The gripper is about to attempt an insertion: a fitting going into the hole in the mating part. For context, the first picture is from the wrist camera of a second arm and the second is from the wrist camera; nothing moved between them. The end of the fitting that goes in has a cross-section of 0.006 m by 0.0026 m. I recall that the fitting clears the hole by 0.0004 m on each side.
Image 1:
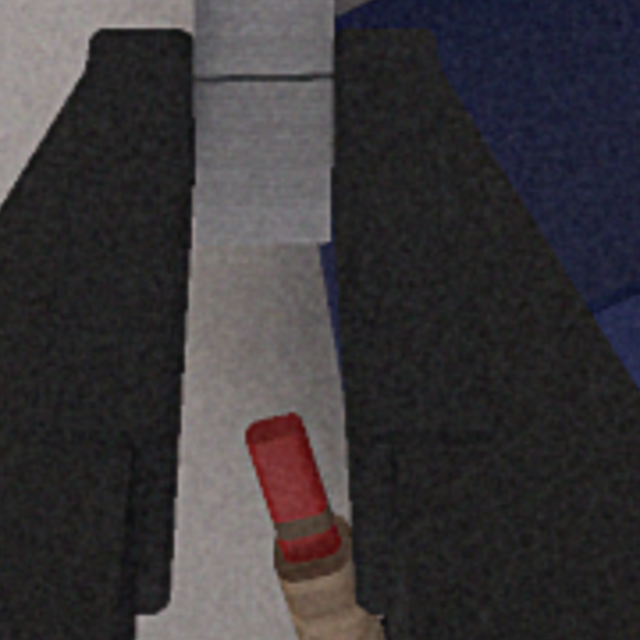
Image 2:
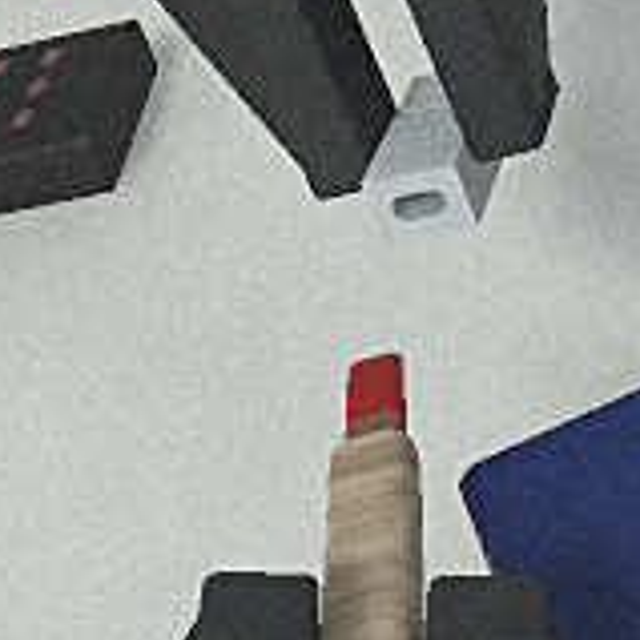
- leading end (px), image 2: (376, 366)
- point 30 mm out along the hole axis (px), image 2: (354, 359)
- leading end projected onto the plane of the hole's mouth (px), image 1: (273, 187)
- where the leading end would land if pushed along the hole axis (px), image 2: (434, 220)
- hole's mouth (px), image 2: (419, 205)
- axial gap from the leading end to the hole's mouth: 28 mm

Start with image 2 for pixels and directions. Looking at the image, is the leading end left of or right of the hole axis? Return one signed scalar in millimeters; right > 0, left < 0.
2

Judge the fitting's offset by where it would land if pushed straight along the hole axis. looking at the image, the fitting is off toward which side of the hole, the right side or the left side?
the right side
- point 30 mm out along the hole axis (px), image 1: (262, 463)
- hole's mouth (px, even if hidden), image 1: (262, 206)

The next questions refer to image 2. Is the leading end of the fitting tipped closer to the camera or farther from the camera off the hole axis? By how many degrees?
9 degrees farther

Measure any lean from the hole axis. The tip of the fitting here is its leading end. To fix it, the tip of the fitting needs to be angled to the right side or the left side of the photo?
It needs to be angled to the right side.

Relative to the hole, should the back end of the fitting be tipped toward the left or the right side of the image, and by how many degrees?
Toward the left side, 11 degrees
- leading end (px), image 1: (273, 428)

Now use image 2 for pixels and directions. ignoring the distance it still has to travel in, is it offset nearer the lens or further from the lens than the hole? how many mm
further from the lens, 1 mm

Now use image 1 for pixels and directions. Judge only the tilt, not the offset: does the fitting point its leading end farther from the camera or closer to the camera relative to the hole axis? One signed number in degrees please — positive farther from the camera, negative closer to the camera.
-1
